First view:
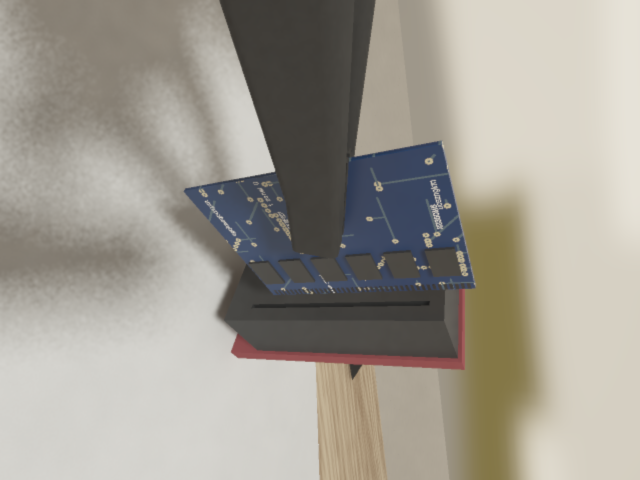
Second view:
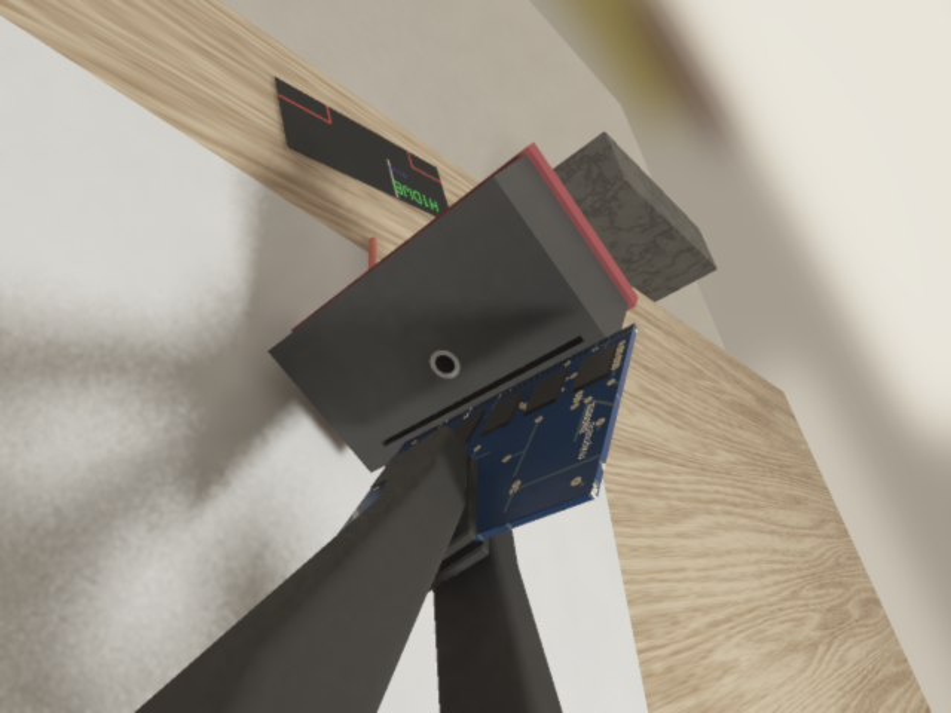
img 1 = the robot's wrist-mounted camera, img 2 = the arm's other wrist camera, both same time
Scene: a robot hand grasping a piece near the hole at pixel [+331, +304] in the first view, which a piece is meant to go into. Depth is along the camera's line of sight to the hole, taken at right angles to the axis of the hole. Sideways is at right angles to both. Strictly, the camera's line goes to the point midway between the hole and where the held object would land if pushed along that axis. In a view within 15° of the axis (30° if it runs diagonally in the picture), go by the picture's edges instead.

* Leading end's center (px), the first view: (363, 290)
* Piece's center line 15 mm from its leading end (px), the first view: (351, 269)
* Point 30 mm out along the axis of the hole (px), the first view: (303, 265)
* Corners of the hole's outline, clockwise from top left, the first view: (255, 304), (426, 300), (425, 305), (253, 308)
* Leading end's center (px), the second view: (506, 392)
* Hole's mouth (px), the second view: (470, 397)
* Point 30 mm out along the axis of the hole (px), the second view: (434, 453)
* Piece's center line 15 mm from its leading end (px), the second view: (490, 420)
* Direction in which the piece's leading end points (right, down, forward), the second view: [0.32, -0.46, 0.83]
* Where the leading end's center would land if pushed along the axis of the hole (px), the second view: (516, 373)
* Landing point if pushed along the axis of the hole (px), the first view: (371, 304)
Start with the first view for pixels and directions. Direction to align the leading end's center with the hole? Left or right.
Left
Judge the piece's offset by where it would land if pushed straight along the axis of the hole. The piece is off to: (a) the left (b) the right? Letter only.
b
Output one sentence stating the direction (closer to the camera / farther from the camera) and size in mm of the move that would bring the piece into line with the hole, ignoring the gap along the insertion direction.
Move it 12 mm farther from the camera.
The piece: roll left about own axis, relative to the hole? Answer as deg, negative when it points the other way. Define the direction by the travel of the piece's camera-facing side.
0.0
